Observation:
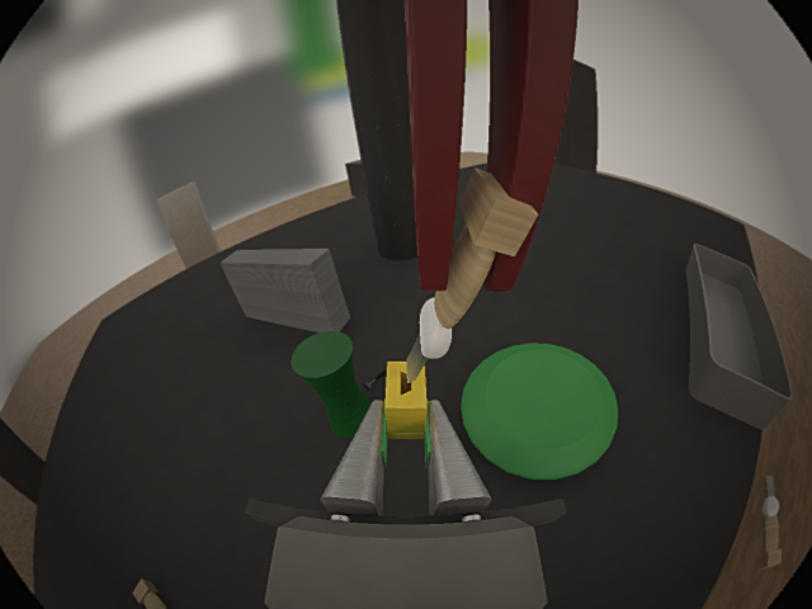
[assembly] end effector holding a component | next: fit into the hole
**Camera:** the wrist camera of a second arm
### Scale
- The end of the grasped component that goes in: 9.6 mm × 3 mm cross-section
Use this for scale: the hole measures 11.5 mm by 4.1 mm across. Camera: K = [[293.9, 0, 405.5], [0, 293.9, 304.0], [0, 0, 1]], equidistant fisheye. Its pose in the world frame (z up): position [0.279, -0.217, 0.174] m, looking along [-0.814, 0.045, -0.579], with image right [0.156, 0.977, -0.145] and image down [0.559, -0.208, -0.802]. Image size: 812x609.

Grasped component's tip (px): [410, 372]
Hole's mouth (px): [405, 382]
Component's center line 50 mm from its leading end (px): [470, 257]
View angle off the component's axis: 36°
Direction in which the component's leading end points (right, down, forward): [-0.27, 0.69, 0.67]
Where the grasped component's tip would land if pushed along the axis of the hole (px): [410, 383]
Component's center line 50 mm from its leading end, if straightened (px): [412, 236]
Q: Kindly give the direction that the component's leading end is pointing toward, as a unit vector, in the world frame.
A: [-0.20, -0.37, -0.90]
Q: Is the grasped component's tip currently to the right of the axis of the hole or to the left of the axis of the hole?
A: Right
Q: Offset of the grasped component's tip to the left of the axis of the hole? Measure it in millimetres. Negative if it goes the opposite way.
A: -1.6
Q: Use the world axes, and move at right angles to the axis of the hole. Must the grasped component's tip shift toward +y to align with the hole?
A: No
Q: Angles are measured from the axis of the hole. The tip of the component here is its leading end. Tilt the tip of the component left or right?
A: Right
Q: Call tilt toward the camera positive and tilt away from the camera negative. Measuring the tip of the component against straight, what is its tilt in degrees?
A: -8°
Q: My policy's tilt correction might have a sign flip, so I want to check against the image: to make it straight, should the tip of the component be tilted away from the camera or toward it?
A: The tip should be tilted toward the camera.
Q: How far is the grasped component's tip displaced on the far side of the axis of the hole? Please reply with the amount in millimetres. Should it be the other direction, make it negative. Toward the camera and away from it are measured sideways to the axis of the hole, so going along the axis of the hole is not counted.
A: -0.4
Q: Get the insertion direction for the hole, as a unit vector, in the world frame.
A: [-0.03, -0.14, -0.99]
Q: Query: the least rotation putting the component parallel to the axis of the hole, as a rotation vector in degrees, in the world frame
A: [14, -10, 1]
